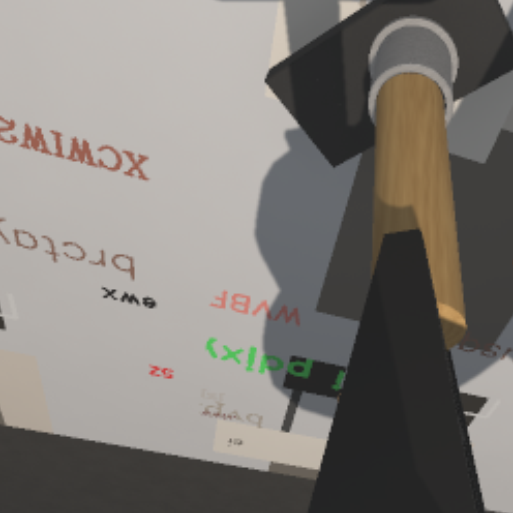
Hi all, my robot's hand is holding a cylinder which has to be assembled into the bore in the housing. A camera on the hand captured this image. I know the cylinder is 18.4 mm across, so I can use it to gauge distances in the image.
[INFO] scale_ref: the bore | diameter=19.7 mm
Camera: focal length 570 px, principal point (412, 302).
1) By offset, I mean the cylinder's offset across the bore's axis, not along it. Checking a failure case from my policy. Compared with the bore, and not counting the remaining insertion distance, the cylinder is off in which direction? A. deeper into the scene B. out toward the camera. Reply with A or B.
B

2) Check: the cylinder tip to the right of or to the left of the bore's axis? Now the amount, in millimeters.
0.3 mm left

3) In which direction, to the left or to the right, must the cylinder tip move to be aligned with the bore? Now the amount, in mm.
0.3 mm right

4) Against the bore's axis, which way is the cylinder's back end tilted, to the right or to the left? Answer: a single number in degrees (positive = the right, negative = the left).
3

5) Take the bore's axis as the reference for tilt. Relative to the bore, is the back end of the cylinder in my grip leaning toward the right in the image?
Yes

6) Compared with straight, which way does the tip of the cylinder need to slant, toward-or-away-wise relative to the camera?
Away from the camera

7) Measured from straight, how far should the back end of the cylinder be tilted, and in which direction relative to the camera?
6°, toward the camera
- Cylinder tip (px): (409, 104)
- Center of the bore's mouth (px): (410, 107)
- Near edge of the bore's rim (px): (413, 72)
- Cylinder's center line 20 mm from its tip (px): (411, 149)
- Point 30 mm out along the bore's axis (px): (407, 165)
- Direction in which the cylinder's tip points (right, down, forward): [-0.02, -0.78, 0.62]
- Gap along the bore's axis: 1.3 mm
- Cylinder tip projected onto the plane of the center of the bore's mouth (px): (409, 102)
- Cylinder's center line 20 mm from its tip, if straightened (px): (407, 141)
